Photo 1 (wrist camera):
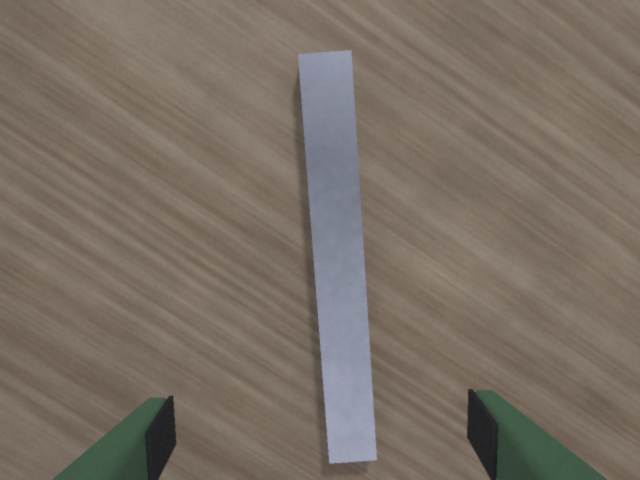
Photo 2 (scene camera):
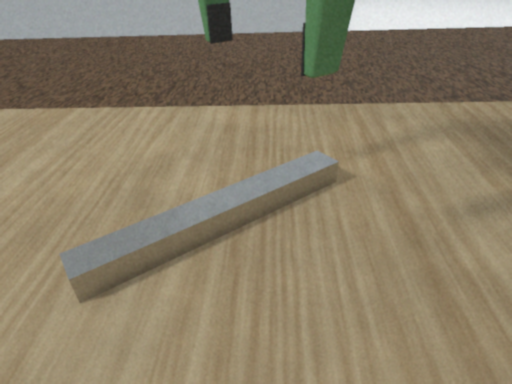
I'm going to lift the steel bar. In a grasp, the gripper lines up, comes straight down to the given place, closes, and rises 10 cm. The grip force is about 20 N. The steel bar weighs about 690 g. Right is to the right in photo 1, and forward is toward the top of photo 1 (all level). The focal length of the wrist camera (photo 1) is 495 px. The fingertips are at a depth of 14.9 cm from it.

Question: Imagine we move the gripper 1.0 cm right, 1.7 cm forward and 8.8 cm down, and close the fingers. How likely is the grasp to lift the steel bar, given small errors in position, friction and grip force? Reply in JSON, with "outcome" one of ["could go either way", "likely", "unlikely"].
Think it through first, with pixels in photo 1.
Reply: Open fingertips: (247, 292) and (432, 288)
Their height above the table: 2.1 cm
Way in: clear.
Between the pads: nothing. They close 0.2 cm short of it.
Answer: {"outcome": "unlikely"}

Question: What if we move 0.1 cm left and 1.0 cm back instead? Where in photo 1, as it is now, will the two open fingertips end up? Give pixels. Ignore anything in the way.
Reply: (174, 449) and (464, 443)

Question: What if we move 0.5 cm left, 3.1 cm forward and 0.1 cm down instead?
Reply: (154, 318) and (453, 312)

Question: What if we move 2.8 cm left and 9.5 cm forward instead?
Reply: (57, 94) and (378, 88)

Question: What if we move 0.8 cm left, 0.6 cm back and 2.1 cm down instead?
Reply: (170, 404) and (425, 399)

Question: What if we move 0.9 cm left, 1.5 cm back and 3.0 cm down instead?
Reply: (175, 417) and (416, 411)

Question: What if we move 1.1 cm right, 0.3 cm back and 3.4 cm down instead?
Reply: (230, 382) and (467, 377)
